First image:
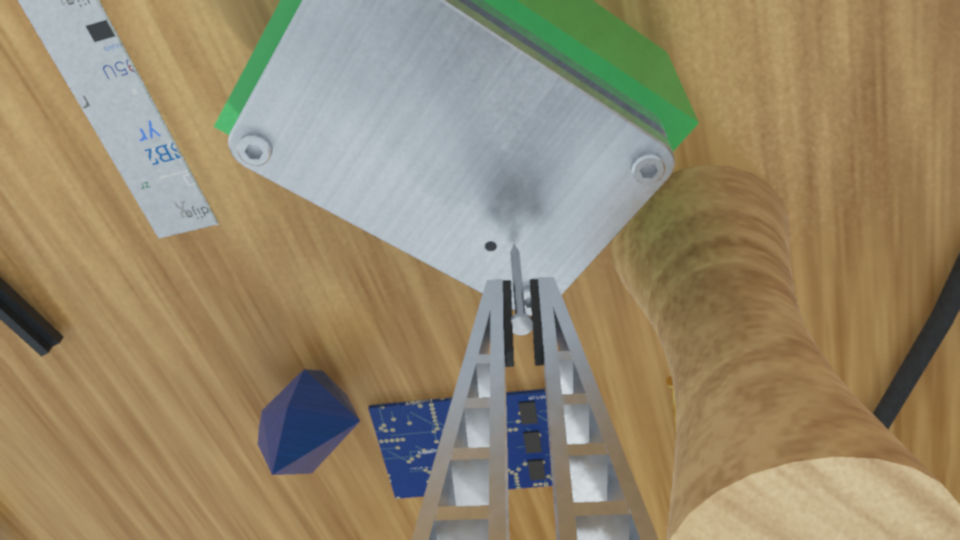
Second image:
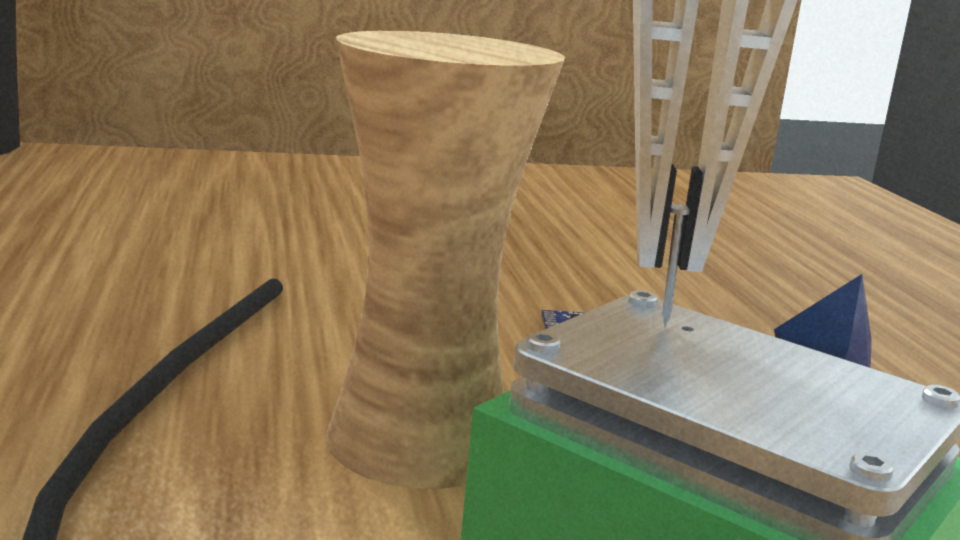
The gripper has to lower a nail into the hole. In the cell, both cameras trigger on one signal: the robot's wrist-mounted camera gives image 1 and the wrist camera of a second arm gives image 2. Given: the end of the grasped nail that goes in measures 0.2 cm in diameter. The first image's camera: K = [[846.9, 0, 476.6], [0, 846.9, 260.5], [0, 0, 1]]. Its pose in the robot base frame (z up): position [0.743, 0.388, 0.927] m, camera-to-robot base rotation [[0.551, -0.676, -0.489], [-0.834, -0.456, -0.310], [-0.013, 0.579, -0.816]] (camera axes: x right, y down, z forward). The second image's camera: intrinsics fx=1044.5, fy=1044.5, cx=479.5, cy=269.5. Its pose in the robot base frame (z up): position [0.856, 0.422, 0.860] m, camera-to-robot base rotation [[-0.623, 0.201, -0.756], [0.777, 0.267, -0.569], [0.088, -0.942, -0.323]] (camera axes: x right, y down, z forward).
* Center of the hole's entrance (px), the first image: (490, 246)
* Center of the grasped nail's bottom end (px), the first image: (514, 244)
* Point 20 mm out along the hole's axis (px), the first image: (490, 305)
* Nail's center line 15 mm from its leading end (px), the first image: (518, 287)
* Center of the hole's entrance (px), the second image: (687, 328)
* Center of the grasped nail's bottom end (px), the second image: (665, 326)
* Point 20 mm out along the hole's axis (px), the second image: (702, 240)
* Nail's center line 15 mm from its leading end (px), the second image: (673, 260)
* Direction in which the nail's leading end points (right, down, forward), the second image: [-0.06, 0.95, 0.32]
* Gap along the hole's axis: 0.2 mm
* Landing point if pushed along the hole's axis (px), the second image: (665, 327)
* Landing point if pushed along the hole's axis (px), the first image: (514, 244)

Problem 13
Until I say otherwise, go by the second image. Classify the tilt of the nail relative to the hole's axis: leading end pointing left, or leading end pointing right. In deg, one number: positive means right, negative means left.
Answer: 2

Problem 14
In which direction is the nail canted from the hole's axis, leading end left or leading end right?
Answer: Right

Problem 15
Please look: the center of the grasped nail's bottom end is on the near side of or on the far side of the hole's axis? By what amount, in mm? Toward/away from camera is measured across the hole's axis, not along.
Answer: Near side, 1.3 mm

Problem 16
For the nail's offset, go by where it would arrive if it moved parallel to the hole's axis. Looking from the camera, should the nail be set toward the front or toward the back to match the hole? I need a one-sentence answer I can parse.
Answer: It should be set toward the back.

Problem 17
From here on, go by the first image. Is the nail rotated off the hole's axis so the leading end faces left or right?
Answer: Left
